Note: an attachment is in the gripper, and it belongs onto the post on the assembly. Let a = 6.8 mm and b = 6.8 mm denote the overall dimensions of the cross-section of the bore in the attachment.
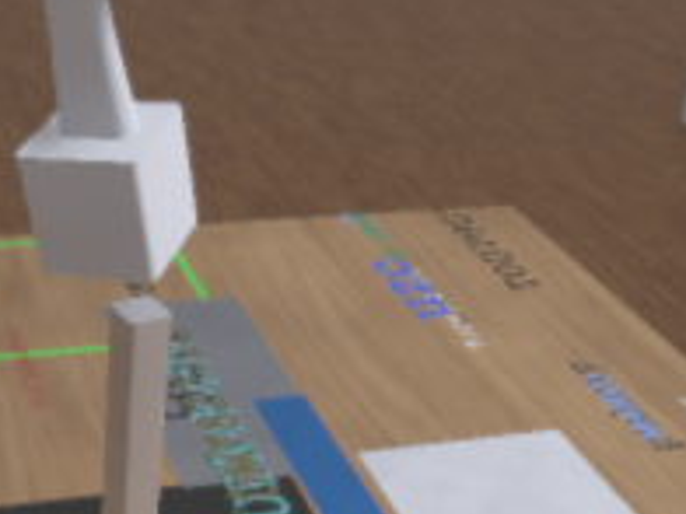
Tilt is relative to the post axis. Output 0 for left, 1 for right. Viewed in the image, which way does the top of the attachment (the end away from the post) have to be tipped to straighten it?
1
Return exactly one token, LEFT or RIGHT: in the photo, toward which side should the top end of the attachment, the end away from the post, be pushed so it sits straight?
RIGHT
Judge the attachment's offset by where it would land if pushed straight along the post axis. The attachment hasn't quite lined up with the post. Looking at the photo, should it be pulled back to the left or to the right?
It should be pulled back to the right.
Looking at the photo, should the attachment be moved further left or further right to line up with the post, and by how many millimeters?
Further right, 3 mm
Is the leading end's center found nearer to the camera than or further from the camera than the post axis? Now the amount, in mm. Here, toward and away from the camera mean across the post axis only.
further, 2 mm
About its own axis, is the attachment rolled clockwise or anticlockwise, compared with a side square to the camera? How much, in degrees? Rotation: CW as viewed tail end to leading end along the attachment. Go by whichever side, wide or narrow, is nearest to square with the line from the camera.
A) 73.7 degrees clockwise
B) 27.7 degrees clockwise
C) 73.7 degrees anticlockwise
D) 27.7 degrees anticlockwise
B
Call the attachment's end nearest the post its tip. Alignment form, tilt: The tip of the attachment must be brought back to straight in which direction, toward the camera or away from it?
The tip must be brought back 3.4° toward the camera.
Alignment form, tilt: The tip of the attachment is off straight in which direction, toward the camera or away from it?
The tip is off straight by 3.4° away from the camera.
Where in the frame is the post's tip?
[140, 309]
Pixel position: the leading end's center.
[121, 247]
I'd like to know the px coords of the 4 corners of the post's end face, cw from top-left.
[108, 303], [148, 294], [173, 314], [132, 325]
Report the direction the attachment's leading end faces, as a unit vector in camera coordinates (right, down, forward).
[0.13, 0.77, 0.62]
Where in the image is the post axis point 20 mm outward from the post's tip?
[148, 164]
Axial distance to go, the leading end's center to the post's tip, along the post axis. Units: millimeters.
8 mm
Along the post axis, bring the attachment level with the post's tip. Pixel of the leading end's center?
[118, 302]
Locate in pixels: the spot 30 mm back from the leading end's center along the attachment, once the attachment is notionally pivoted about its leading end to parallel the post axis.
[131, 8]
